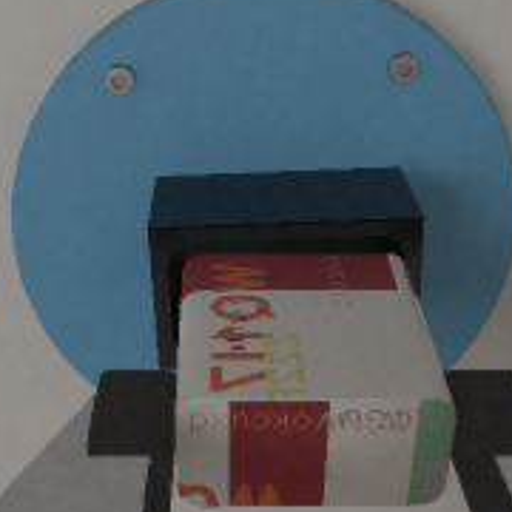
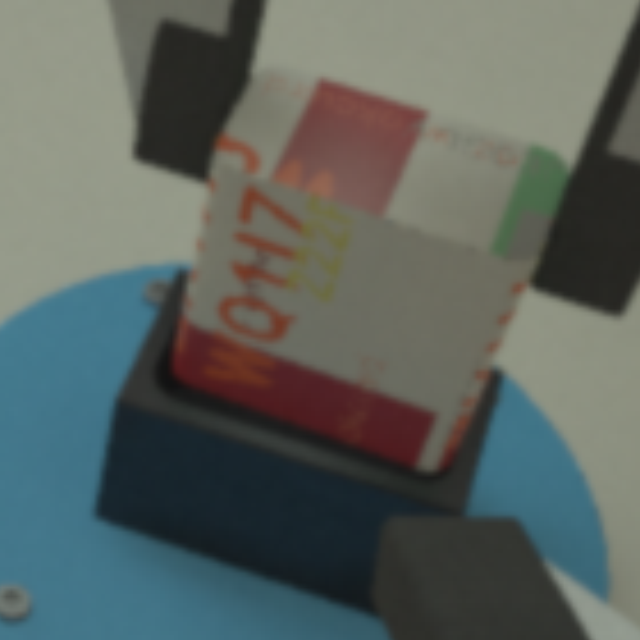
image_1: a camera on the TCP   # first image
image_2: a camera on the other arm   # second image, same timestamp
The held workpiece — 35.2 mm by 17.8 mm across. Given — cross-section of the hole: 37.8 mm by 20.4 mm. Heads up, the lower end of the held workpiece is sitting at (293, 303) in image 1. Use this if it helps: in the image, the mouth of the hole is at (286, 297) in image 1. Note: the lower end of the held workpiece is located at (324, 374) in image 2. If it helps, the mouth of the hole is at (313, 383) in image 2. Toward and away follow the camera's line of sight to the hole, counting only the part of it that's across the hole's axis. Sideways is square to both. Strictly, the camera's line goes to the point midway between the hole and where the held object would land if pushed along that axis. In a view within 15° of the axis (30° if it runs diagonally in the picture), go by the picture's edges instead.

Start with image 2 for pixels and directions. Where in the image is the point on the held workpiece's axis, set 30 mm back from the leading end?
(377, 204)

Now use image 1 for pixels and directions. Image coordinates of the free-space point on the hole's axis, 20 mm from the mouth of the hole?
(294, 360)

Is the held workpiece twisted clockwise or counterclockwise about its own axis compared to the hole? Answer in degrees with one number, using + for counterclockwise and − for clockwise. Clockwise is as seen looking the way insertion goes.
-2.3

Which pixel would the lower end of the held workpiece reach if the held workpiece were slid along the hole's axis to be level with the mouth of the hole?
(292, 297)

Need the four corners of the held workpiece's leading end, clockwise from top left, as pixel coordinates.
(182, 254), (409, 253), (398, 348), (184, 349)

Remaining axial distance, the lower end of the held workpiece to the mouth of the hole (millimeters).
2 mm

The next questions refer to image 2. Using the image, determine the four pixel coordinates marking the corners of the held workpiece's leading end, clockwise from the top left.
(214, 277), (483, 372), (444, 478), (164, 375)

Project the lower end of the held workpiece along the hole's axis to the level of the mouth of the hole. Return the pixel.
(320, 385)

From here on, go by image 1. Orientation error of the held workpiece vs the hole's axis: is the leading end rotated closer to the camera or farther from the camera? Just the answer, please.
Closer

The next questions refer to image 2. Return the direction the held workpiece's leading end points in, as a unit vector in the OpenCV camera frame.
[-0.01, 0.60, 0.80]

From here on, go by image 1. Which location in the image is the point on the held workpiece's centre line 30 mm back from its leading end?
(309, 420)

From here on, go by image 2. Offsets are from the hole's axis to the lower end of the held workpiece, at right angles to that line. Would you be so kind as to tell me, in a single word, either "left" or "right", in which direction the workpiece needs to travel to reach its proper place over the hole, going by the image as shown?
left

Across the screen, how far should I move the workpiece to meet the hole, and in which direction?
1 mm to the left
